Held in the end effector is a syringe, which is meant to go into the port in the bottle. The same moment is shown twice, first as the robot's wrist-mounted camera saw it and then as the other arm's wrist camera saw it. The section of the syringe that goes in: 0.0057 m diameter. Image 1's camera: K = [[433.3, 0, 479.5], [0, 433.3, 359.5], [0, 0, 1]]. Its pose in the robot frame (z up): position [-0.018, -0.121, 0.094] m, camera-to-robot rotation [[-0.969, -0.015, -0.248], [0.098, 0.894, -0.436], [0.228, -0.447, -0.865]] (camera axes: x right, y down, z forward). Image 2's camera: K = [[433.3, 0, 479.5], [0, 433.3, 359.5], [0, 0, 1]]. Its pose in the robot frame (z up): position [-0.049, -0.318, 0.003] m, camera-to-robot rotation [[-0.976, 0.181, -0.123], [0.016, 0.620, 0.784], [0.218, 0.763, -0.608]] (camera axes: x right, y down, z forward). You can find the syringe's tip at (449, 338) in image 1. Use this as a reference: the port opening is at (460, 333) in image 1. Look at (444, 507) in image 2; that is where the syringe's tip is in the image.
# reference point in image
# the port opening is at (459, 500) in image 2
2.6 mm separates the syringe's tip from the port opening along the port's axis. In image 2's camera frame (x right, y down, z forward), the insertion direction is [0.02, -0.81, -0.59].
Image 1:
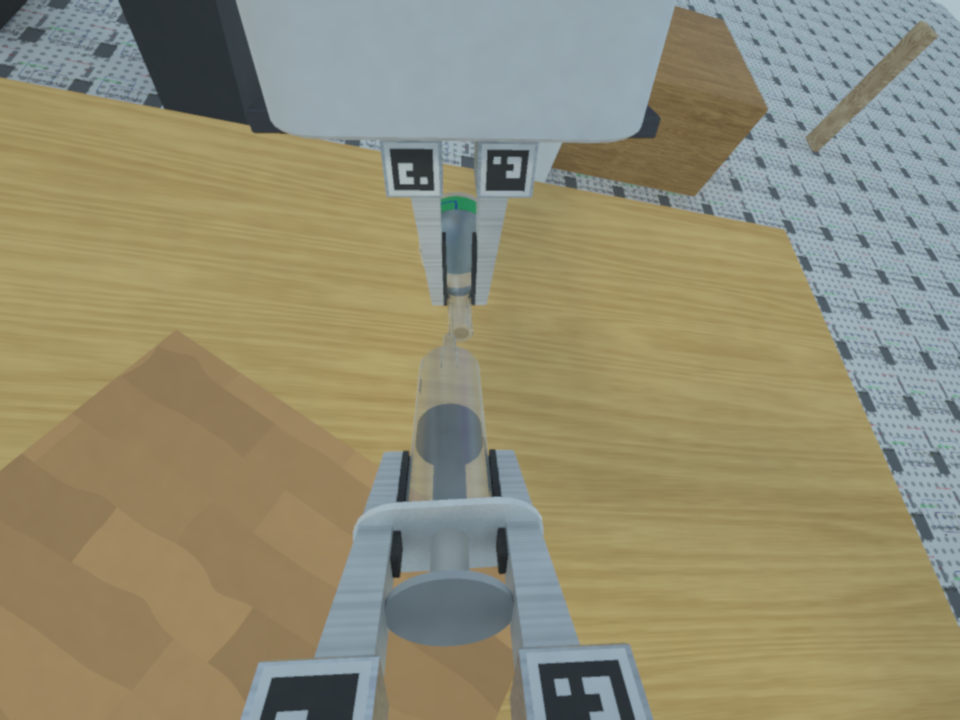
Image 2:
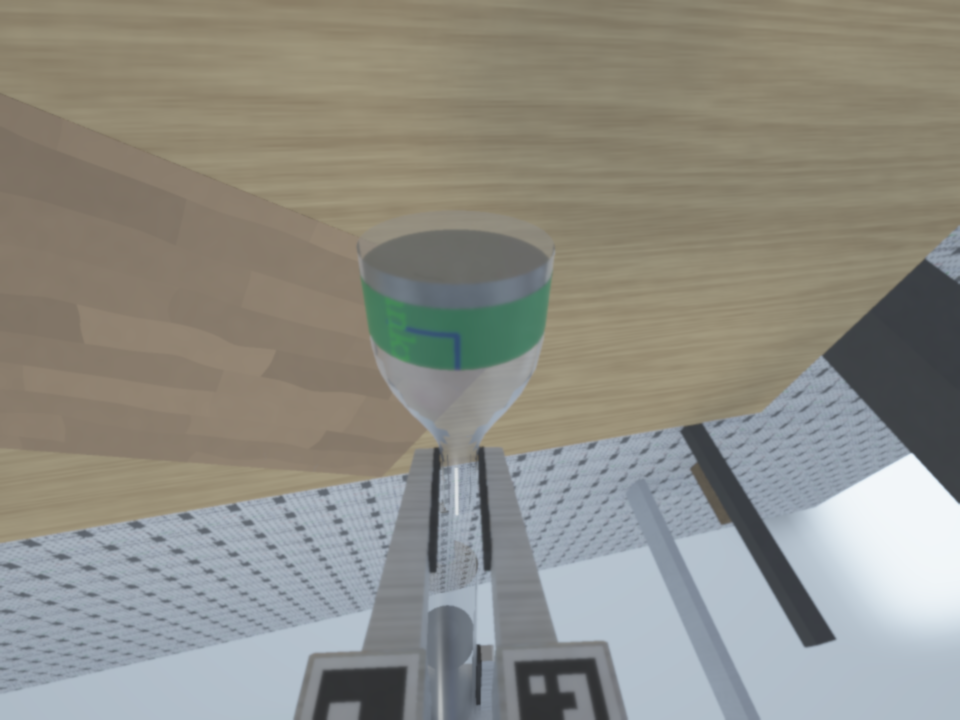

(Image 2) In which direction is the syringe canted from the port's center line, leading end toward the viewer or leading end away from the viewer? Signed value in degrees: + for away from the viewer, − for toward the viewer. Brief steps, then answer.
Leading end at (444, 507)
50 mm back along its center line: (446, 633)
If it were straight, that would be at (448, 595)
The difference has a component of 40.6 px toward the viewer
At about 3.18 px/mm, that's 40.6 / 3.18 = 12.8 mm
Its rear end leans asin(12.8 / 50) = 15° that way, so its leading end points away from the viewer
=> 15
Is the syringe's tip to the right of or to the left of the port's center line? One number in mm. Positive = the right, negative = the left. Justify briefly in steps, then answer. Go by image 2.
Leading end at (444, 507), port at (459, 500)
Gap along the axis ≈ 2.6 mm
Pushed straight in, it lands at (444, 501)
Its miss has a component of 15.5 px to the left
Scale that way ≈ 3.65 px/mm
Offset = 15.5 / 3.65 = 4.2 mm
=> -4.2
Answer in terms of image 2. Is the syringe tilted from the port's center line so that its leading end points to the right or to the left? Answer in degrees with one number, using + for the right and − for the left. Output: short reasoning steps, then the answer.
Leading end at (444, 507)
50 mm back along its center line: (446, 633)
If it were straight, that would be at (448, 595)
The difference has a component of 2.5 px to the left
At about 3.02 px/mm, that's 2.5 / 3.02 = 0.8 mm
Its rear end leans asin(0.8 / 50) = 1° that way, so its leading end points to the right
=> 1
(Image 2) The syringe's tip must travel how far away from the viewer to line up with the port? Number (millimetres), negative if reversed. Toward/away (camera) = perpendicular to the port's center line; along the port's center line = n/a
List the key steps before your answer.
Image 2: leading end at (444, 507), port at (459, 500)
Image 1: leading end at (449, 338), port at (460, 333)
Let g be the gap along the axis, d the offset away from image 2's camera, and s the offset to the right in image 2
s ≈ -4.3 mm
In image 2 it looks 1.7 mm out along the axis: 0.59 g - 0.81 d - 0.02 s = 1.7
In image 1 it looks 1.6 mm out along the axis: 0.7 g + 0.71 d + 0.05 s = 1.6
Solving: g = 2.7 mm, d = -0.1 mm
=> 0.1
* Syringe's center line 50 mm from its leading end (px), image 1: (449, 433)
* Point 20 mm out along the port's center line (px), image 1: (462, 375)
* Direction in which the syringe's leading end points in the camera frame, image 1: [-0.06, -0.55, 0.83]
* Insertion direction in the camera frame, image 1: [-0.06, -0.75, 0.66]
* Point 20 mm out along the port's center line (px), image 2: (460, 541)
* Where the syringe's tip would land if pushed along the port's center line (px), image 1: (449, 333)
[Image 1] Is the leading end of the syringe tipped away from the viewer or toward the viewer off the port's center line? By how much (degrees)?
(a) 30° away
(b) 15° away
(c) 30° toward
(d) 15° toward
b
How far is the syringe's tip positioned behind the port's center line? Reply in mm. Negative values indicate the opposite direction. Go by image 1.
-0.2
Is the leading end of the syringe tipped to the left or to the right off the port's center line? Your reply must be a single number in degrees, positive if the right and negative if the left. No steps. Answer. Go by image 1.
0
